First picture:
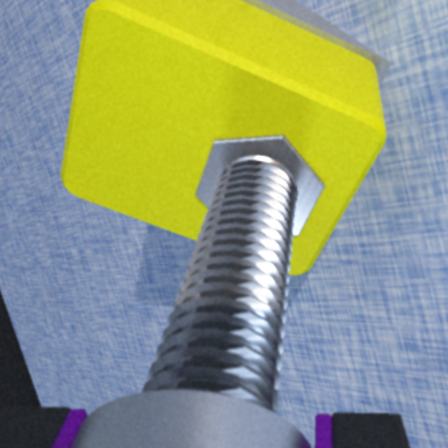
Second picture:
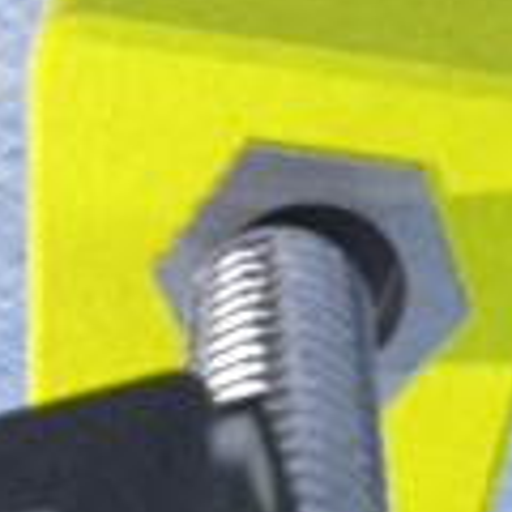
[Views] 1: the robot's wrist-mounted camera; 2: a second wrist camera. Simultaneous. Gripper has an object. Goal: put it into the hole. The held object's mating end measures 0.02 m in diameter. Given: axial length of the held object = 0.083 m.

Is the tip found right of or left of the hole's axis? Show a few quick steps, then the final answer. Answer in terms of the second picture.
Tip at (279, 313), hole at (310, 294)
Gap along the axis ≈ 3.2 mm
Pushed straight in, it lands at (279, 297)
Its miss has a component of 30.8 px left
Scale that way ≈ 9.35 px/mm
Offset = 30.8 / 9.35 = 3.3 mm
Answer: Left
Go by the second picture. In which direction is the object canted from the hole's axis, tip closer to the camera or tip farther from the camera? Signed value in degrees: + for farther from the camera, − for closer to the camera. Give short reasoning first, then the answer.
Tip at (279, 313)
20 mm back along its center line: (278, 417)
If it were straight, that would be at (276, 425)
The difference has a component of 8.6 px closer to the camera
At about 8.81 px/mm, that's 8.6 / 8.81 = 1.0 mm
Its back end leans asin(1.0 / 20) = 3° that way, so its tip points farther from the camera
Answer: 3
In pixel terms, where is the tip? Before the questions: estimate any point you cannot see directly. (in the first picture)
(258, 187)
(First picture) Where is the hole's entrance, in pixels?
(258, 191)
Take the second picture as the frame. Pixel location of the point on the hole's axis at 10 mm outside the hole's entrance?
(310, 347)
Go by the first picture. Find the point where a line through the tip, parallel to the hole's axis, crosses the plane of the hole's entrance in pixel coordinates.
(260, 180)
